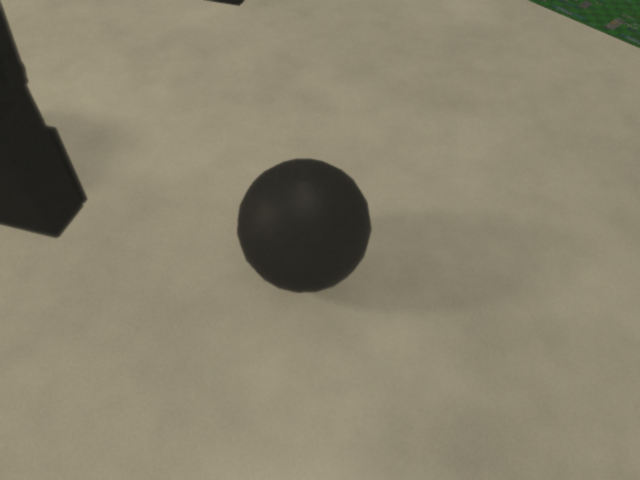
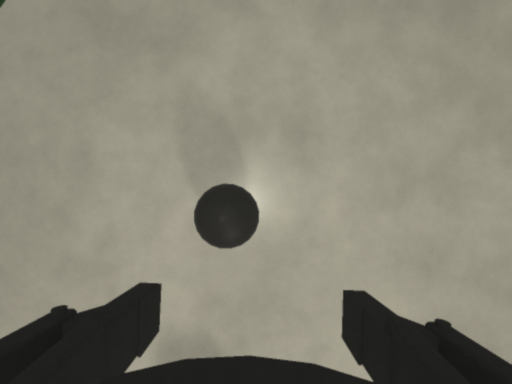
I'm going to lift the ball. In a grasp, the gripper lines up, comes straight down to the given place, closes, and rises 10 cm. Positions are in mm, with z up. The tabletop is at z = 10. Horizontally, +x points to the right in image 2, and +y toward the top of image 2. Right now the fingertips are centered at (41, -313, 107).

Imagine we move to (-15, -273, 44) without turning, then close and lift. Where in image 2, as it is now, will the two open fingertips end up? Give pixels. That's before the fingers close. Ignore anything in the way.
(120, 215) and (237, 219)

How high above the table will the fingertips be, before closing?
34 mm

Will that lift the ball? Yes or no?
No
